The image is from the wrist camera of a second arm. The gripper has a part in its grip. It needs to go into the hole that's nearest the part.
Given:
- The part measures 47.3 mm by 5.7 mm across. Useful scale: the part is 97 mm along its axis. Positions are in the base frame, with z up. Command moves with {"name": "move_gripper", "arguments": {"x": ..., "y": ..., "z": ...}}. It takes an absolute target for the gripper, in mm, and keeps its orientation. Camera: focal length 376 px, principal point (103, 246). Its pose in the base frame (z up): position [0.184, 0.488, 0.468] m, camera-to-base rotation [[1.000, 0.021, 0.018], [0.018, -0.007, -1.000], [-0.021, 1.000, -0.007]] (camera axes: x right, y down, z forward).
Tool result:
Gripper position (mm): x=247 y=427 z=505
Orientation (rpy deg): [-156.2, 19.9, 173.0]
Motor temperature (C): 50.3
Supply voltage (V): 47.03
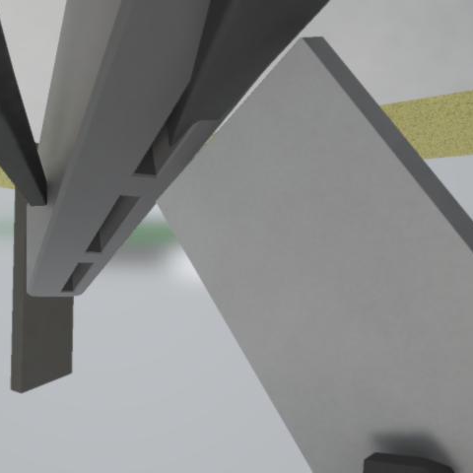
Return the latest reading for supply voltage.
47.03 V
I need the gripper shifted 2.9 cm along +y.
{"name": "move_gripper", "arguments": {"x": 247, "y": 456, "z": 505}}
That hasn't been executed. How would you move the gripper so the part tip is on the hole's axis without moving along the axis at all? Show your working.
Now at x=247 y=427 z=505
Move by x=-4 y=-6 z=3
x: 247 - 4 = 243
y: 427 - 6 = 421
z: 505 + 3 = 508
So: {"name": "move_gripper", "arguments": {"x": 243, "y": 421, "z": 508}}
